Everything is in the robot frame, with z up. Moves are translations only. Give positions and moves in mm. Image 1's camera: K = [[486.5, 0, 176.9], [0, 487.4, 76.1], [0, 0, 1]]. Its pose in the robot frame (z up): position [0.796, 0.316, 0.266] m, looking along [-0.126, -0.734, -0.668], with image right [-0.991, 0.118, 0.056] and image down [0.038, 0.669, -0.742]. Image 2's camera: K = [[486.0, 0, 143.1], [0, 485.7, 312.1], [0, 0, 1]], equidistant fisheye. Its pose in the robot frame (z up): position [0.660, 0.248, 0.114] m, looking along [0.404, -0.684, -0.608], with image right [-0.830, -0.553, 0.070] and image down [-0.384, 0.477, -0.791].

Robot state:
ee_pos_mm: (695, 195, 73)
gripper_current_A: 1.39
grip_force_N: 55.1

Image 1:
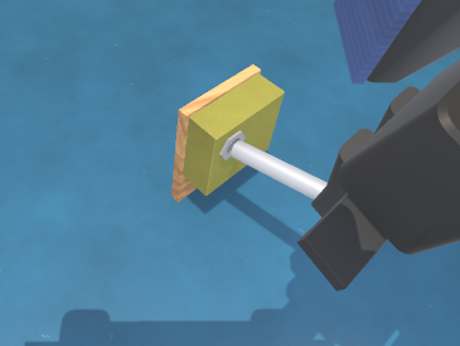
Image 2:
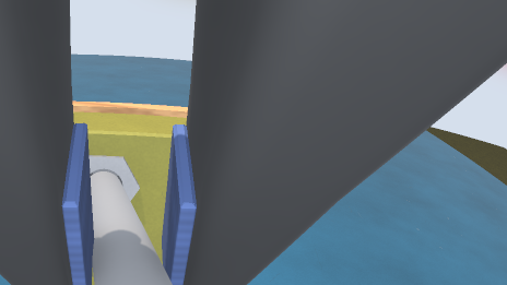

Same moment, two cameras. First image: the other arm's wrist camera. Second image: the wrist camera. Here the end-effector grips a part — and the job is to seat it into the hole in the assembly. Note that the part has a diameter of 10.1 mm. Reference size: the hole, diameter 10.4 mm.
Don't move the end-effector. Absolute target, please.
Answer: (695, 195, 73)
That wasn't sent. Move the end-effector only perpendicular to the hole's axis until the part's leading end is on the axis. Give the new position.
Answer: (695, 195, 73)
